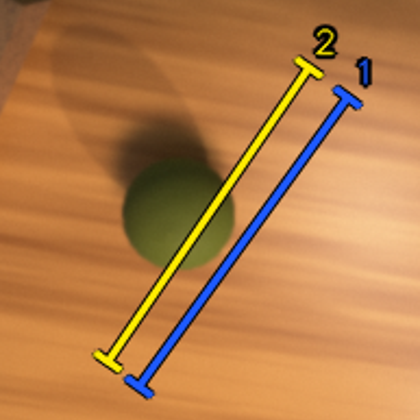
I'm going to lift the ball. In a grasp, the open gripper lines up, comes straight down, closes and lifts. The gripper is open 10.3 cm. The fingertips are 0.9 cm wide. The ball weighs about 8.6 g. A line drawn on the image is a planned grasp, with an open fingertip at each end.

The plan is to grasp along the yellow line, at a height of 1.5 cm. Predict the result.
It's held firmly, and lifts cleanly.
